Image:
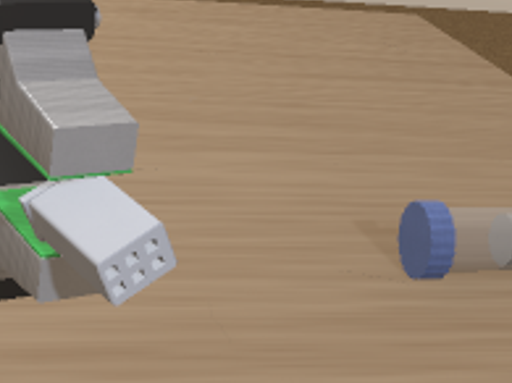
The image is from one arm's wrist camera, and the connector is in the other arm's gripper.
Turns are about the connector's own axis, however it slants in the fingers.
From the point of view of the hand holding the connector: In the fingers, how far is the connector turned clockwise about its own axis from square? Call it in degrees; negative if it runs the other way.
+27

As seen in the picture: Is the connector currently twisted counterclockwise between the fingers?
yes
